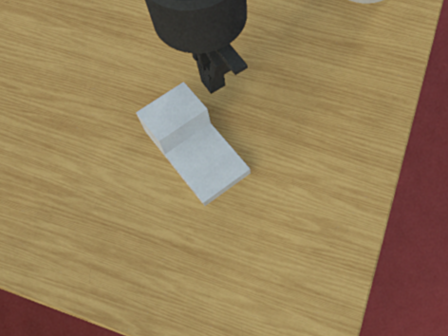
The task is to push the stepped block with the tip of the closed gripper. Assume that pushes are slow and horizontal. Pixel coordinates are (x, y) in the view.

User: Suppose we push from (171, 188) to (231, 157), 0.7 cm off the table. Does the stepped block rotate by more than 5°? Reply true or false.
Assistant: true
